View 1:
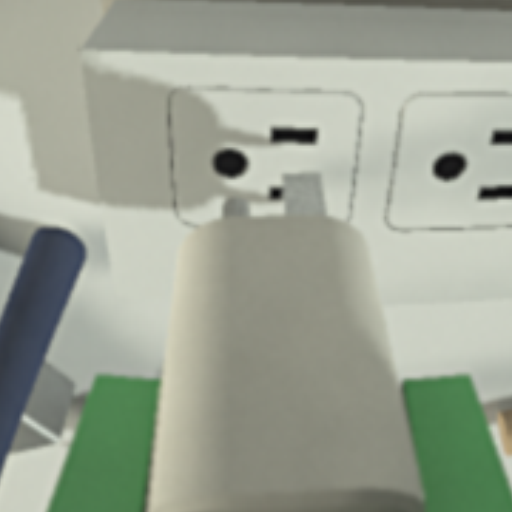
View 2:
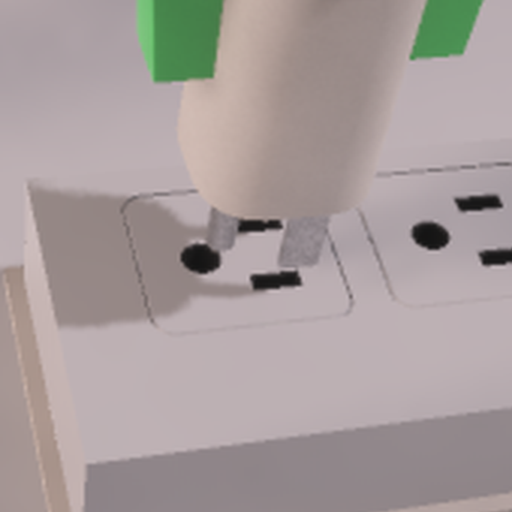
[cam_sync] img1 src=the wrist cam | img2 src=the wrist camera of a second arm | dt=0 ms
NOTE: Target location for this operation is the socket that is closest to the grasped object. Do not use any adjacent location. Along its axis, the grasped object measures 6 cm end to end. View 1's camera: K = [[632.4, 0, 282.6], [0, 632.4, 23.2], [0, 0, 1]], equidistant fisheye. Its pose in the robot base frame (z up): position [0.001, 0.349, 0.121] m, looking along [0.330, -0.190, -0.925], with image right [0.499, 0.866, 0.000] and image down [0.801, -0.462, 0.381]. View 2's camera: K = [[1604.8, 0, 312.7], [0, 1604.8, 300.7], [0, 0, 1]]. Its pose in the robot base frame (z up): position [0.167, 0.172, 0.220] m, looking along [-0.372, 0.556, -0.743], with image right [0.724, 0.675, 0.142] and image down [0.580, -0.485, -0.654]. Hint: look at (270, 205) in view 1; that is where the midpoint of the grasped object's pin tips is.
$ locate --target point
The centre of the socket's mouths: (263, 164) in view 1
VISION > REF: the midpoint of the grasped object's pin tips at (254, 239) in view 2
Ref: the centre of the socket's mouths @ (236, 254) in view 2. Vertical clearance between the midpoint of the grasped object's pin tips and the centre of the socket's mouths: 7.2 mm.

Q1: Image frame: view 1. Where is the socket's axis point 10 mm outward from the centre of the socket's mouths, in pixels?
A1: (262, 199)
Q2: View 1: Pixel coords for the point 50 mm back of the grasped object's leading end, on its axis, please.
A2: (283, 470)
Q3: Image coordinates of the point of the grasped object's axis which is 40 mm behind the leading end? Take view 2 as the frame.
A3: (299, 44)
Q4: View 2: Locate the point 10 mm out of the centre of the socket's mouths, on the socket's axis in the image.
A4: (243, 212)
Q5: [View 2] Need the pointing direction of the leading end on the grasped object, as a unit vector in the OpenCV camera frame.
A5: [-0.18, 0.66, 0.73]
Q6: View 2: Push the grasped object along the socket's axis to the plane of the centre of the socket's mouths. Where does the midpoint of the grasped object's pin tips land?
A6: (249, 269)
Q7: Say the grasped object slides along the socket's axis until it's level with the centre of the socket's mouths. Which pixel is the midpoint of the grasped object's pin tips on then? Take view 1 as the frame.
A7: (271, 180)
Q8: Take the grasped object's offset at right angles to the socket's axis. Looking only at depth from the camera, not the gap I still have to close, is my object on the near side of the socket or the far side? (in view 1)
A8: It's on the far side.
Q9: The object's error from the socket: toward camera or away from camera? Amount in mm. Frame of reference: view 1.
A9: Away from camera, 3.4 mm.
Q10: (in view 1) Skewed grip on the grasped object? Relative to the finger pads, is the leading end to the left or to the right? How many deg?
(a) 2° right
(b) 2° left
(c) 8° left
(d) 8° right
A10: b
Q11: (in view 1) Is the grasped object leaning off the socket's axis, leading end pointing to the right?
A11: no
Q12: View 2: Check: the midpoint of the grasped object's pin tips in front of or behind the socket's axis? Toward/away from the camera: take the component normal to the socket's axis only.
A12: in front
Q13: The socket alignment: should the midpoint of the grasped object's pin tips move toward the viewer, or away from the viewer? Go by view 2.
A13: away
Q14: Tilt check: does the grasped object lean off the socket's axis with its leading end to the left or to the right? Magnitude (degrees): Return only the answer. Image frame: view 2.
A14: left, 2°
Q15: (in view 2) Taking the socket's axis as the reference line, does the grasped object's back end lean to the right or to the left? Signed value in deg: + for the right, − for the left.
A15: 2
